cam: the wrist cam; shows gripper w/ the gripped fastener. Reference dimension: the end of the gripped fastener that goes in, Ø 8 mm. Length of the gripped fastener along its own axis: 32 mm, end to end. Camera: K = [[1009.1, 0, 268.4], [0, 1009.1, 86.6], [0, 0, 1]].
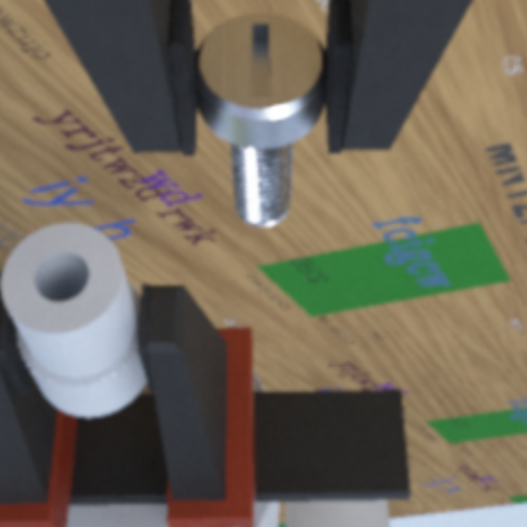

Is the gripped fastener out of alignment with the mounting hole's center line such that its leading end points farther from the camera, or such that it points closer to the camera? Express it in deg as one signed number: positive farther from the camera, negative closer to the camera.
-1

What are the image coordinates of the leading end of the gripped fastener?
[262, 202]

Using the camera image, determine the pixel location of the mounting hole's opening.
[61, 276]

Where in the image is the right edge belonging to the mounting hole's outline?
[88, 270]

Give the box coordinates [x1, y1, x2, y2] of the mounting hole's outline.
[34, 251, 89, 301]

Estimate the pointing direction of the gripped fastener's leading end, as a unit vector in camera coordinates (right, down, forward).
[0.00, 0.59, 0.81]

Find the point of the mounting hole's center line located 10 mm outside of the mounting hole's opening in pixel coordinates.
[50, 247]

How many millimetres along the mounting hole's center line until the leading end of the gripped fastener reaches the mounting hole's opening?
22.2 mm

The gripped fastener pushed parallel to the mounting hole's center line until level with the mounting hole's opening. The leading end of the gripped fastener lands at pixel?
[264, 272]

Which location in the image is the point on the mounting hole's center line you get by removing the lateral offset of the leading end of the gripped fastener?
[33, 207]
